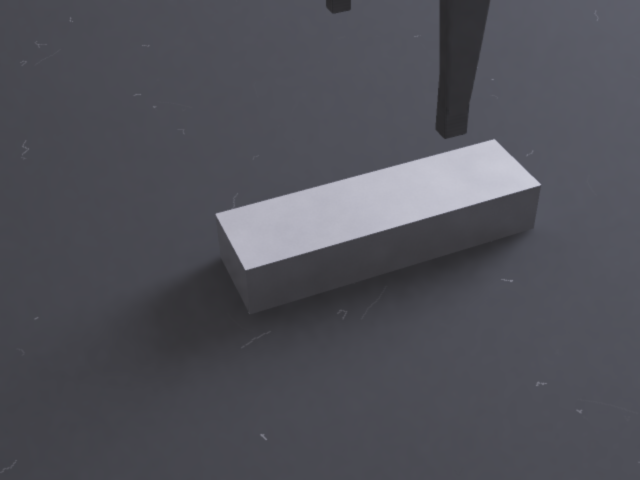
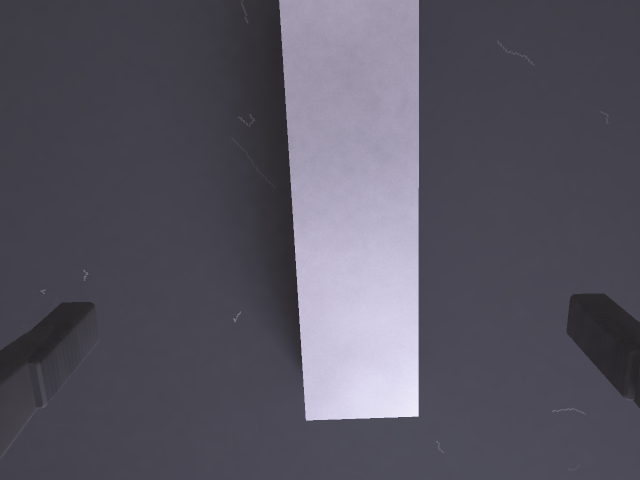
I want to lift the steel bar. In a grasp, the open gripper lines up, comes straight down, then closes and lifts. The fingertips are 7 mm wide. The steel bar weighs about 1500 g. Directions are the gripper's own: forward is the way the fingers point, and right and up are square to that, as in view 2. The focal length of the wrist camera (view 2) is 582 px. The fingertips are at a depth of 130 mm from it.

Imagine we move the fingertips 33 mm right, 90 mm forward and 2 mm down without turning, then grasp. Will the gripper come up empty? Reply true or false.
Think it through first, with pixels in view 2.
Open fingertips: (278, 221) and (561, 216)
Their height above the table: 17 mm
Way in: clear.
The fingers overlap it by 11 mm from their tips.
Width at the pads: 43 mm
Once gripped, the pads press on it head-on.
Weight: about 1500 g
Center of mass: (354, 219), 1 mm horizontally from the middle of where it's gripped
The pads can hold that.
Answer: false
